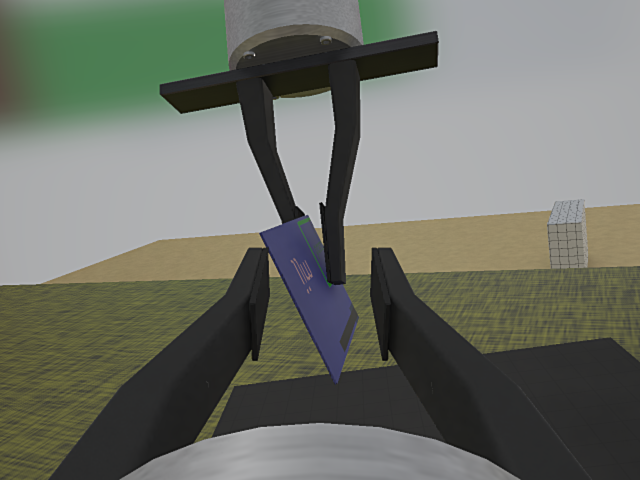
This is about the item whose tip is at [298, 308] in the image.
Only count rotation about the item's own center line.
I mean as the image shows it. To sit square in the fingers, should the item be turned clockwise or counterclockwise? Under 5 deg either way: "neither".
Clockwise
